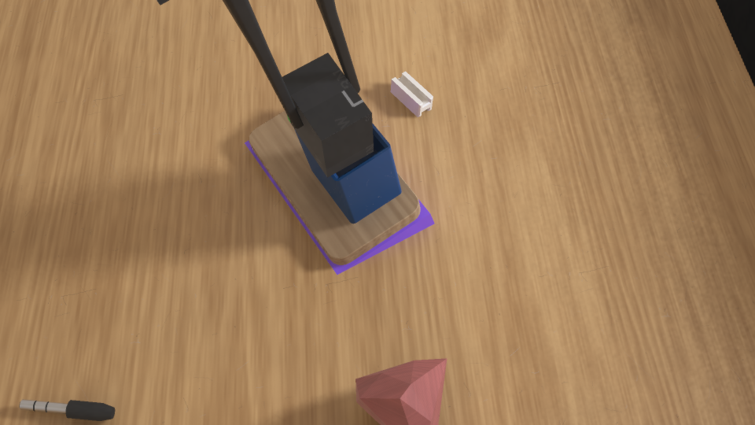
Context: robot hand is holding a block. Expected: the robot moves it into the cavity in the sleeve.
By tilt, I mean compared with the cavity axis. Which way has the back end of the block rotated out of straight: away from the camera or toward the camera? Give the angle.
Toward the camera, 6°

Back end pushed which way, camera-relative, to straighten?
Away from the camera.

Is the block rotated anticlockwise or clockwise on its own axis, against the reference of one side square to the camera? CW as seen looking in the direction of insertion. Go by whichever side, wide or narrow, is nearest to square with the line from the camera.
Anticlockwise

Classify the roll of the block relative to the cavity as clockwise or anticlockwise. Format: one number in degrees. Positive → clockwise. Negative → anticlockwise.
1

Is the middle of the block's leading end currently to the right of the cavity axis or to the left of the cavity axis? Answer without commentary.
Left

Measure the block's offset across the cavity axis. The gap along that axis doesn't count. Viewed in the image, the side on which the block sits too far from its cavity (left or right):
Left

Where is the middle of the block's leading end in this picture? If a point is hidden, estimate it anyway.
(330, 135)

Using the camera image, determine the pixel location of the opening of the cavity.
(340, 134)

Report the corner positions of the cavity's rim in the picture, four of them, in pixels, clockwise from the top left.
(298, 123), (342, 95), (384, 146), (338, 175)

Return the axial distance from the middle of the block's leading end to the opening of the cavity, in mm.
4.6

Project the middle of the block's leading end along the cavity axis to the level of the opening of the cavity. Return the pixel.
(331, 139)

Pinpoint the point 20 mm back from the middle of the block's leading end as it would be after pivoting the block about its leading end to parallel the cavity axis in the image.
(324, 117)

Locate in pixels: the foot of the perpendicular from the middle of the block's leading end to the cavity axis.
(339, 130)

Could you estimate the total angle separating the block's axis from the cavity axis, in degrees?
9
